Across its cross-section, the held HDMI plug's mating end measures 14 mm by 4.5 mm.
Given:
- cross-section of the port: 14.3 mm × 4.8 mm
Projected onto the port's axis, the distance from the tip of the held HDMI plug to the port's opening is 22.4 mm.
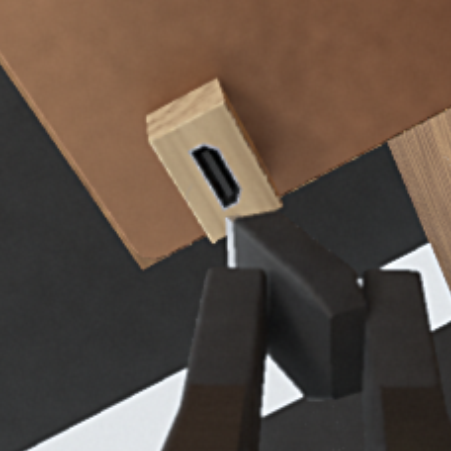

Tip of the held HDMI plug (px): [239, 249]
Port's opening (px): [218, 175]
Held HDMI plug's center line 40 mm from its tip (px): [341, 345]
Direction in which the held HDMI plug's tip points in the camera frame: [-0.44, -0.34, 0.83]
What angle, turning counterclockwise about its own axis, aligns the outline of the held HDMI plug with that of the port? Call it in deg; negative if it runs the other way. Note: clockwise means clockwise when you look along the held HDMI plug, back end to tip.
26
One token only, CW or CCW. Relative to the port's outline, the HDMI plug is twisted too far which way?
CW
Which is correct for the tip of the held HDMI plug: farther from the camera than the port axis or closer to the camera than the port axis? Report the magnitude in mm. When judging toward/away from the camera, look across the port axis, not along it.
Farther, 5.7 mm
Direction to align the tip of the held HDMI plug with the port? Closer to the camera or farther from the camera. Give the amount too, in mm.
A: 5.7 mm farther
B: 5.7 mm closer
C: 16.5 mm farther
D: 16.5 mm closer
B
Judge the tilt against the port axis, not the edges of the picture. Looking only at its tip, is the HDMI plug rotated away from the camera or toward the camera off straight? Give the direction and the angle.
Away from the camera, 2°
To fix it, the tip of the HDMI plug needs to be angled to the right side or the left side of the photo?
It needs to be angled to the right side.
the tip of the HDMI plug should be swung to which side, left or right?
right
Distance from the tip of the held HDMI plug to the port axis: 5.7 mm
